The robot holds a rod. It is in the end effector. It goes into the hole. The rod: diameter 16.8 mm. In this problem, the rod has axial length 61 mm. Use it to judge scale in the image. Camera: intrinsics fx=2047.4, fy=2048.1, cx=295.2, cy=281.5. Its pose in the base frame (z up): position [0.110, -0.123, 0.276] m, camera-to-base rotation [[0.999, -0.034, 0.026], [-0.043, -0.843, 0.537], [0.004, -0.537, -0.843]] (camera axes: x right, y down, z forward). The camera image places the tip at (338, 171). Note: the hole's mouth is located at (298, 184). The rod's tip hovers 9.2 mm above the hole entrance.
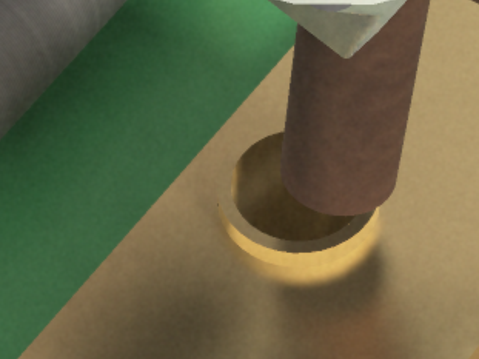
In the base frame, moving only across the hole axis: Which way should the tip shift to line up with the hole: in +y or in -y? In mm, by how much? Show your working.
Move right ≈ -5.7 mm, along [1.00, -0.07, 0.00]
Move away from the camera ≈ 4.1 mm, along [0.07, 1.00, 0.00]
y: -5.7 × -0.07 + 4.1 × 1.0 = 4.5 mm
Answer: +y, 4.5 mm
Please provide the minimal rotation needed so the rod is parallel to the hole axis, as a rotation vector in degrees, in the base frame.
[7, -5, 0]
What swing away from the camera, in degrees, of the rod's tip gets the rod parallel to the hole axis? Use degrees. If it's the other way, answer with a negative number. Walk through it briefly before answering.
Tip at (338, 171)
20 mm back along its center line: (353, 72)
If it were straight, that would be at (341, 85)
The difference has a component of 13.9 px away from the camera
At about 5.84 px/mm, that's 13.9 / 5.84 = 2.4 mm
Its tail end leans asin(2.4 / 20) = 7° that way, so its tip points toward the camera
Answer: 7
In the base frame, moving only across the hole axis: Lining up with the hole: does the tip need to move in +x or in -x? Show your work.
Move right ≈ -5.7 mm, along [1.00, -0.07, 0.00]
Move away from the camera ≈ 4.1 mm, along [0.07, 1.00, 0.00]
x: -5.7 × 1.0 + 4.1 × 0.07 = -5.4 mm
Answer: -x
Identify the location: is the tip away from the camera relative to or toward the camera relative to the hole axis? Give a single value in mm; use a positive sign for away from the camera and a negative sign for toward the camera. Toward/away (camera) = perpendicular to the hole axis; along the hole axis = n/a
-4.1
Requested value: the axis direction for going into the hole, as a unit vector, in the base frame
[0.00, 0.00, -1.00]
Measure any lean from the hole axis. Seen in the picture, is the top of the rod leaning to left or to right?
right
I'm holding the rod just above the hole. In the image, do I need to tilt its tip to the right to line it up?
Yes
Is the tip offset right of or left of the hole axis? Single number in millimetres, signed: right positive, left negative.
5.7
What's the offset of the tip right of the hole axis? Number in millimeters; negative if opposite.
5.7
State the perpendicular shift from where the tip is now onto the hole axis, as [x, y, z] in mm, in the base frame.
[-5.4, 4.5, 0.0]
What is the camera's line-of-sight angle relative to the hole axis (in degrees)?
35 degrees
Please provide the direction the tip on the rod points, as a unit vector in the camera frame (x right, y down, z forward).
[-0.09, 0.63, 0.77]
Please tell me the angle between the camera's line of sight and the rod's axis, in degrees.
43 degrees
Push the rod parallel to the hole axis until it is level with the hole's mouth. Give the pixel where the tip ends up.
(337, 208)
